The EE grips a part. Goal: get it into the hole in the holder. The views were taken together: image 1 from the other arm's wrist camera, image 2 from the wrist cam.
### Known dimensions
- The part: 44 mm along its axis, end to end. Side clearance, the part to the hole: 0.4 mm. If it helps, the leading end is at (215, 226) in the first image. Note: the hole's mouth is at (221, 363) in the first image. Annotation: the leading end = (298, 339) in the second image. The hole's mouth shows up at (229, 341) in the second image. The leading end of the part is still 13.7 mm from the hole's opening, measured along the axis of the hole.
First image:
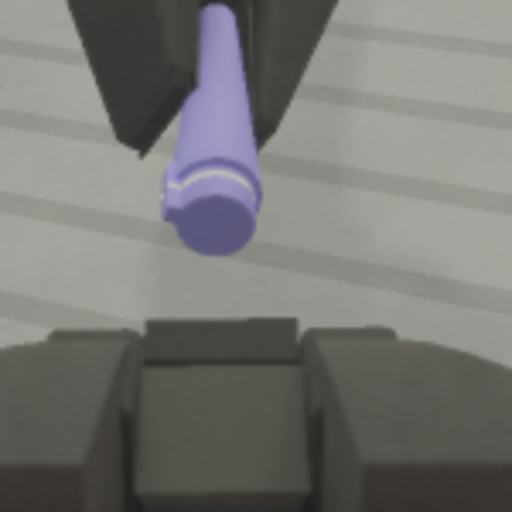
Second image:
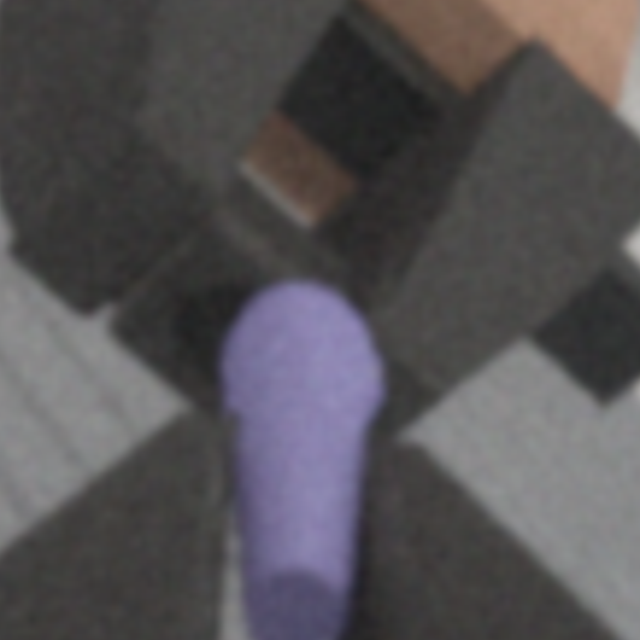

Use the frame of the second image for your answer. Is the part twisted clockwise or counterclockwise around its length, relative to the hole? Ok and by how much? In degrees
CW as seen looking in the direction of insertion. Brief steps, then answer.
Across its leading end, its midline runs from (236, 313) to (358, 364)
Matched to the hole, that would run from (249, 296) to (346, 381)
So it's rolled about 19° counterclockwise
=> counterclockwise, 19°
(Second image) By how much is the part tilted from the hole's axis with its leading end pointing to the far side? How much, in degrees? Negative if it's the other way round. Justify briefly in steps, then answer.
Leading end at (298, 339)
30 mm back along its center line: (295, 505)
If it were straight, that would be at (295, 505)
The difference has a component of 0.0 px to the far side
At about 15.03 px/mm, that's 0.0 / 15.03 = 0.0 mm
Its back end leans asin(0.0 / 30) = 0° that way
=> 0
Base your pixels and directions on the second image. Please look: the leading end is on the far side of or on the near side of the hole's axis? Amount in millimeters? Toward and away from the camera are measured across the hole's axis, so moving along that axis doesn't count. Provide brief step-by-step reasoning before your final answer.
The second image: leading end at (298, 339), hole at (229, 341)
The first image: leading end at (215, 226), hole at (221, 363)
Let g be the gap along the axis, d the offset away from the second image's camera, and s the offset to the right in the second image
s ≈ 5.3 mm
In the second image it looks -0.7 mm out along the axis: 0.34 g + 0.94 d - 0.04 s = -0.7
In the first image it looks 15.0 mm out along the axis: 0.69 g - 0.56 d + 0.46 s = 15.0
Solving: g = 13.7 mm, d = -5.5 mm
=> near side, 5.5 mm
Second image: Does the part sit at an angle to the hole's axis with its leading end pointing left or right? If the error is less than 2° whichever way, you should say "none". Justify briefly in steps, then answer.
Leading end at (298, 339)
30 mm back along its center line: (295, 505)
If it were straight, that would be at (295, 505)
The difference has a component of 0.0 px right
At about 16.59 px/mm, that's 0.0 / 16.59 = 0.0 mm
Its back end leans asin(0.0 / 30) = 0° that way
=> none
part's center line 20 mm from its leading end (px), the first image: (215, 124)
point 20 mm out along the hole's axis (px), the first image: (220, 245)
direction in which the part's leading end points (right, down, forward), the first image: [0.00, 0.68, -0.73]
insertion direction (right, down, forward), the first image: [0.00, 0.68, -0.73]
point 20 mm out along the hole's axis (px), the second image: (219, 434)
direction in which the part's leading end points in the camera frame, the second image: [-0.06, -0.32, 0.94]
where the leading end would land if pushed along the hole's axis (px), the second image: (299, 282)
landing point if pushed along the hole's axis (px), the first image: (215, 309)
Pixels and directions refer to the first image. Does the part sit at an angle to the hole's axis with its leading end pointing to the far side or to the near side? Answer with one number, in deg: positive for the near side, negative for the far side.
0
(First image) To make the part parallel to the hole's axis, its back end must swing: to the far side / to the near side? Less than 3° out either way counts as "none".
none
